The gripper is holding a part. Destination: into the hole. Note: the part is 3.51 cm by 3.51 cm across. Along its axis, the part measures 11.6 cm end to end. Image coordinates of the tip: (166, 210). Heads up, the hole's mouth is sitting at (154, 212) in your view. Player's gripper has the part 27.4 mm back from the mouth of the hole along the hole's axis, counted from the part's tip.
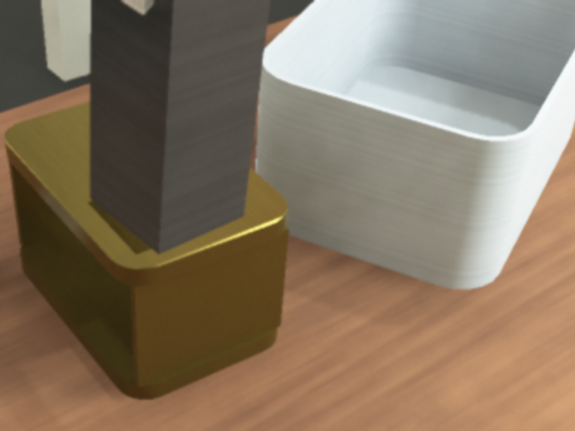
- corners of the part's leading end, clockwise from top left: (95, 202), (174, 170), (238, 218), (159, 254)
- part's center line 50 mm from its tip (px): (175, 70)
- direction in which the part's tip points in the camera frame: [-0.12, 0.72, 0.68]
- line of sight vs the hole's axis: 54°
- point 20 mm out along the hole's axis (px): (153, 166)
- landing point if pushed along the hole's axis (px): (167, 275)

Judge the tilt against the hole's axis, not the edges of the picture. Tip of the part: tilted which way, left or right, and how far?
4° to the left

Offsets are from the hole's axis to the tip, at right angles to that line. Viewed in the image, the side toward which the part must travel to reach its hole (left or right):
Left

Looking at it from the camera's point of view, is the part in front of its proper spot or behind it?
front

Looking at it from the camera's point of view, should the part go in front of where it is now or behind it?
behind

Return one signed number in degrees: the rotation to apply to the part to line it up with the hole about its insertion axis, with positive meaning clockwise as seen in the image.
8
